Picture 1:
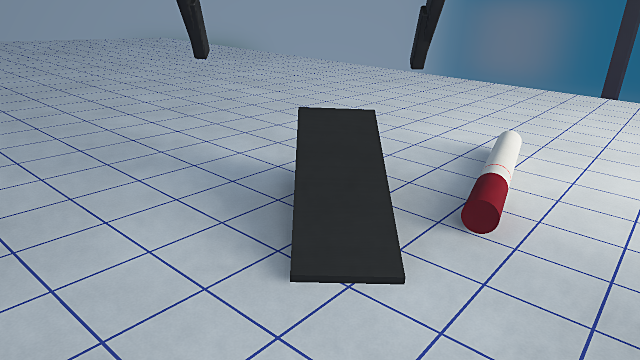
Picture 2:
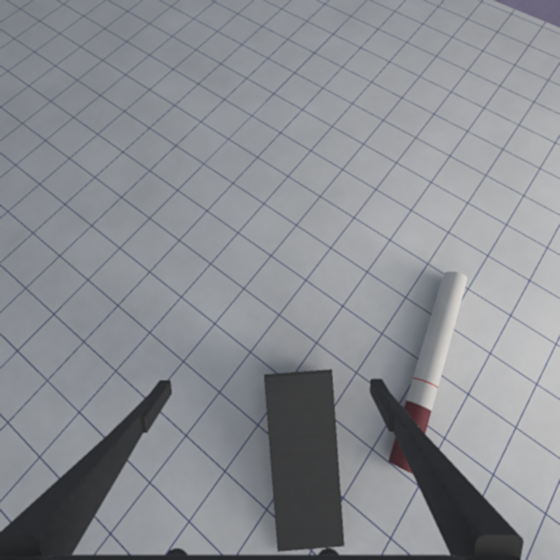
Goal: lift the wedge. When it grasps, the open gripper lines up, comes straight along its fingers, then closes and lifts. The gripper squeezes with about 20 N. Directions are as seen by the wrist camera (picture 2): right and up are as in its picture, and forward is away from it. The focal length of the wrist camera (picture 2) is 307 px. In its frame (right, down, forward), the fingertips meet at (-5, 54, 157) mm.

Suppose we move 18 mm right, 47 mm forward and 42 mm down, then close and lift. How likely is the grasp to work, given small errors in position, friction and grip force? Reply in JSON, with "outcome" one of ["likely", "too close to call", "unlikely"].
{"outcome": "likely"}

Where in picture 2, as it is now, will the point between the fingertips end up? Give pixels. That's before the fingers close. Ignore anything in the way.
(299, 425)

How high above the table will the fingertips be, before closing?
8 mm
